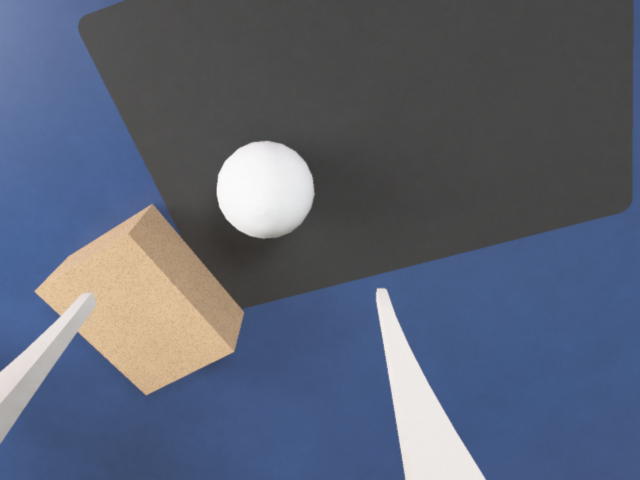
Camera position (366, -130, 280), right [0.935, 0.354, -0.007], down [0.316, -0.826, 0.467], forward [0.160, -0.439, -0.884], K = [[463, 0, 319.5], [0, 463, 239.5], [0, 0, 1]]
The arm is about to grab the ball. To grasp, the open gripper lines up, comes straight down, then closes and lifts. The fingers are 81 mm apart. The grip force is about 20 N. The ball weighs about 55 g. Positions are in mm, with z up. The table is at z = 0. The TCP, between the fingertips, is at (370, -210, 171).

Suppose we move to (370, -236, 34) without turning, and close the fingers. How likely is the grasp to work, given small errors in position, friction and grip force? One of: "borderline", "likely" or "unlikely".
likely
